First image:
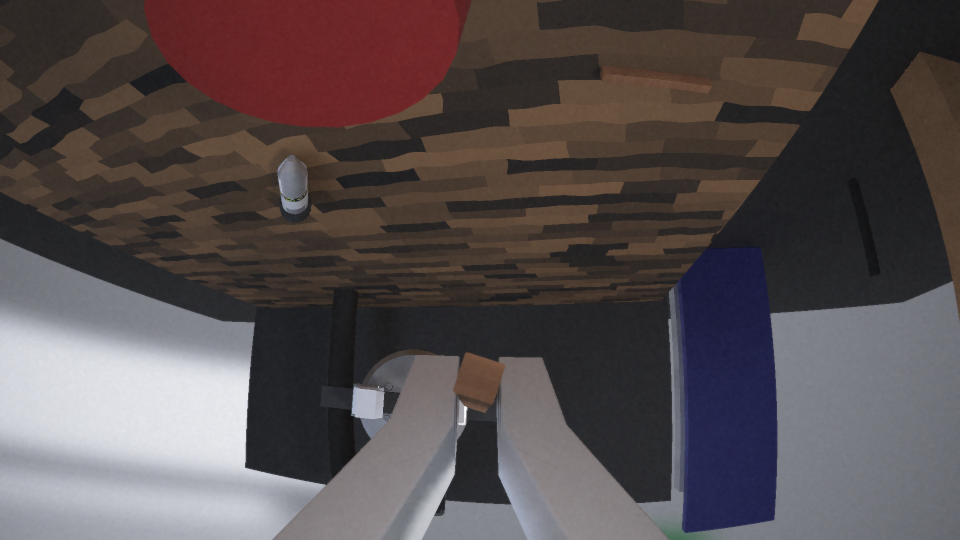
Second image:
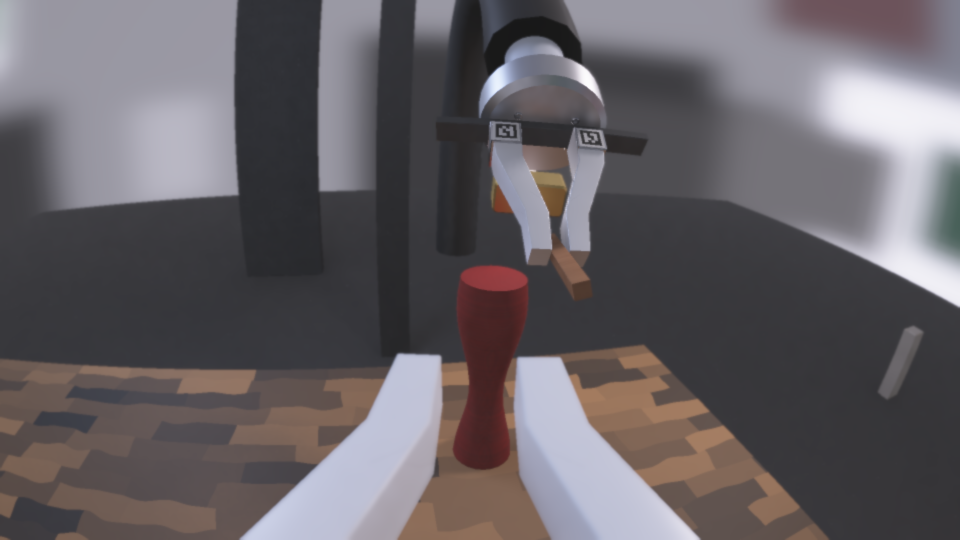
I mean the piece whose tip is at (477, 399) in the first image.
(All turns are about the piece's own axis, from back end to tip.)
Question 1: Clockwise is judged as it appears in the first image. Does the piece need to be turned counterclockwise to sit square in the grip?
Yes
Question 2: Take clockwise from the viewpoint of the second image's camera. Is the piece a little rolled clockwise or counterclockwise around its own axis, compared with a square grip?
Counterclockwise
